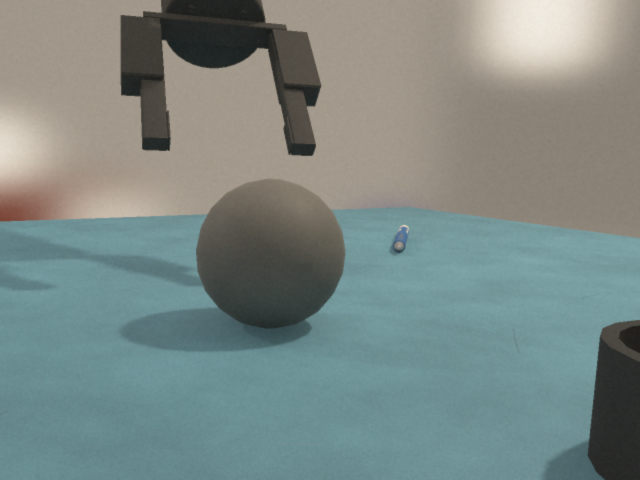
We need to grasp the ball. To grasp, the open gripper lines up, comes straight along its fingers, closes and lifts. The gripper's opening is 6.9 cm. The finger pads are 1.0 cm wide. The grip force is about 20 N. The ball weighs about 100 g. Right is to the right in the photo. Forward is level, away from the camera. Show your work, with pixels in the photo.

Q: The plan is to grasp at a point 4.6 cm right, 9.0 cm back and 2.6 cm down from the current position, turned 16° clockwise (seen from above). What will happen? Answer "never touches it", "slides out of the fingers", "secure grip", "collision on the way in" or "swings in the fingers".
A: Open fingertips: (229, 207) and (385, 213)
Their height above the table: 5.6 cm
Way in: a finger hits the ball at (232, 190).
Answer: collision on the way in
